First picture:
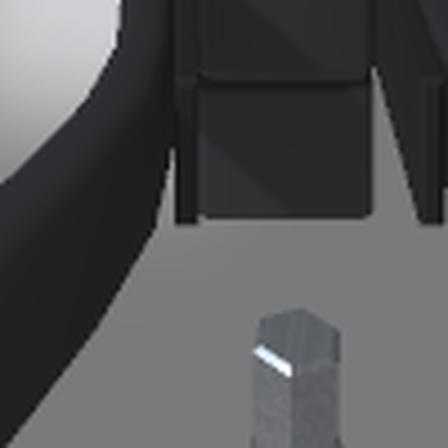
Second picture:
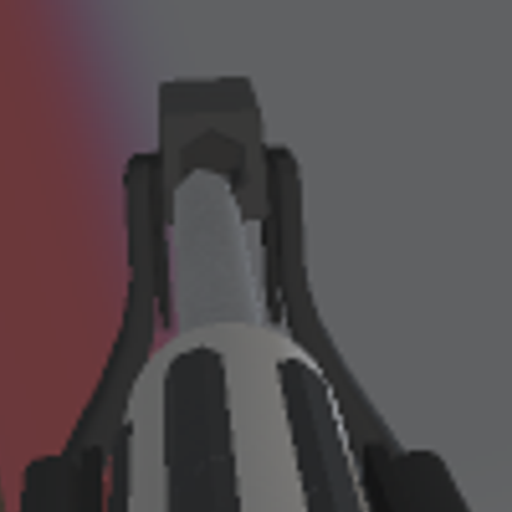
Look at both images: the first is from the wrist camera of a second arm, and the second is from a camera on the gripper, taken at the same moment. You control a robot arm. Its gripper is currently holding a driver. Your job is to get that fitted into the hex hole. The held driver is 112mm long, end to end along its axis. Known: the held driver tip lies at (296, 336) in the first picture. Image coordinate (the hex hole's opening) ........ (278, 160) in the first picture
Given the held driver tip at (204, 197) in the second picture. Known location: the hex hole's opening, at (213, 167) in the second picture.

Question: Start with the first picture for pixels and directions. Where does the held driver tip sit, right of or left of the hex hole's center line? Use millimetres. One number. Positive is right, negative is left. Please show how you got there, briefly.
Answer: Leading end at (296, 336), hex hole at (278, 160)
Gap along the axis ≈ 15.4 mm
Pushed straight in, it lands at (297, 162)
Its miss has a component of 19.2 px right
Scale that way ≈ 11.66 px/mm
Offset = 19.2 / 11.66 = 1.6 mm
Answer: 1.6

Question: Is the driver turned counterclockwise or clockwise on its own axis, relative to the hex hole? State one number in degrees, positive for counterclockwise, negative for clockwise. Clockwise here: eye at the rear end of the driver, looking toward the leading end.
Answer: 12

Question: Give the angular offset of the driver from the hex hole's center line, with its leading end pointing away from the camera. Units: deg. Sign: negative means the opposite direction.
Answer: 0
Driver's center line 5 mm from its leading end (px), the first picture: (296, 392)
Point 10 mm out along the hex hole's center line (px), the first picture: (278, 273)
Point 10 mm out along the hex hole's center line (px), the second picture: (215, 185)
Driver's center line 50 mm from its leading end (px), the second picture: (220, 333)
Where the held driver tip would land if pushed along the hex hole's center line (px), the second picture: (201, 169)

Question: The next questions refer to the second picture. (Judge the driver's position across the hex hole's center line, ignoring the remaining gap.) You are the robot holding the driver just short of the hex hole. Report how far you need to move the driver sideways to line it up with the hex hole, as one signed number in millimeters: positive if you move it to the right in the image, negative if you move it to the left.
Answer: +1.6 mm

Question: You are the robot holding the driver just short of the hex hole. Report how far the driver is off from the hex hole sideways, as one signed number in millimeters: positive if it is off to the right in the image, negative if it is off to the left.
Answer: -1.6 mm
